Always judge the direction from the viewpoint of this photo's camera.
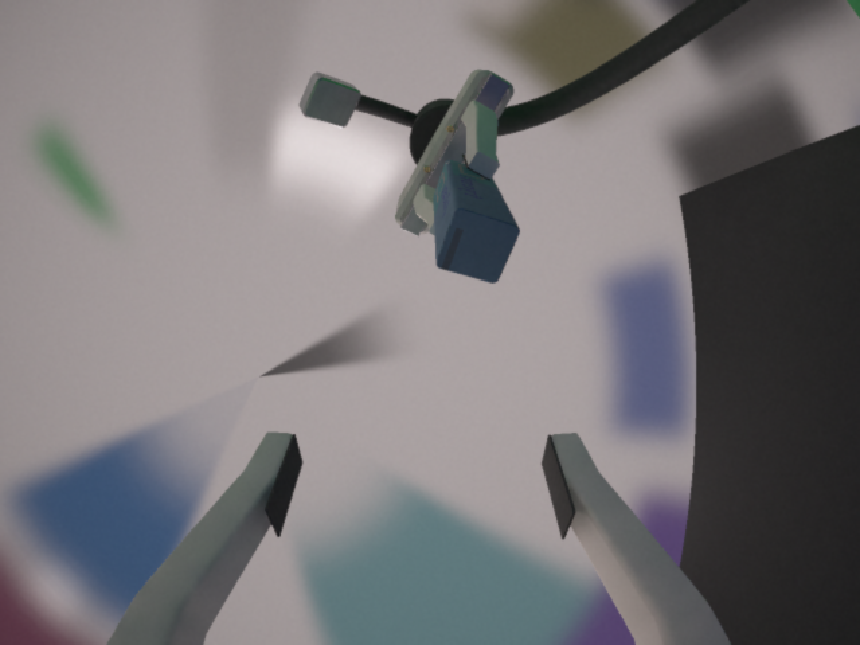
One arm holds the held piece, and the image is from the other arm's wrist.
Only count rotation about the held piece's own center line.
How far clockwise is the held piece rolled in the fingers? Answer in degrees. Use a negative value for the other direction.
-11
